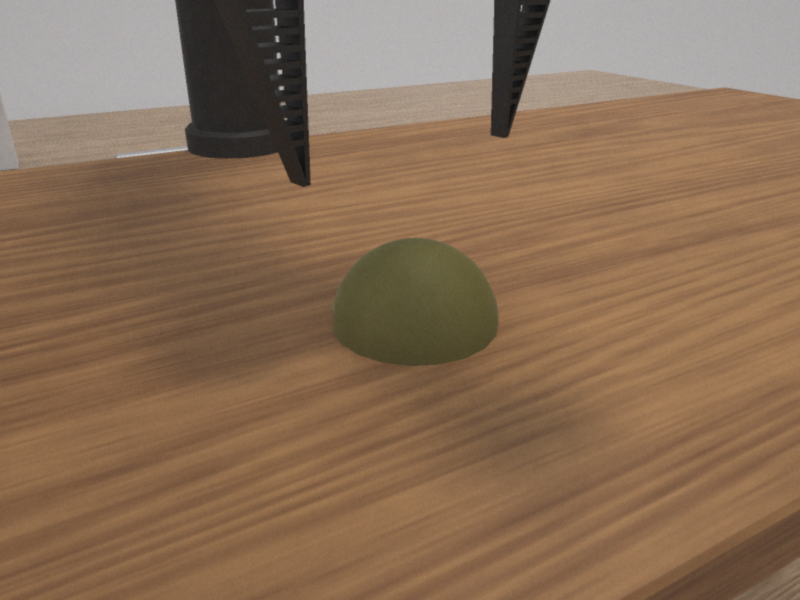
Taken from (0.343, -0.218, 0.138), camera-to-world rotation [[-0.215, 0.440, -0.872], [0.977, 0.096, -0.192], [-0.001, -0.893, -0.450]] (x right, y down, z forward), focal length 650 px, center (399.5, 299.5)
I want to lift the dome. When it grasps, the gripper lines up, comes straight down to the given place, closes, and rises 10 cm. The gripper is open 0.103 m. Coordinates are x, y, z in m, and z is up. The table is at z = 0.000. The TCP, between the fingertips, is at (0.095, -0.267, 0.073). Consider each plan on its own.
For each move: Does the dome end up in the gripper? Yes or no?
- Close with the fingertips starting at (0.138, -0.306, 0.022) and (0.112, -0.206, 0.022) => No
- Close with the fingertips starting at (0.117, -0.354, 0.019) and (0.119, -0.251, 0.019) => No
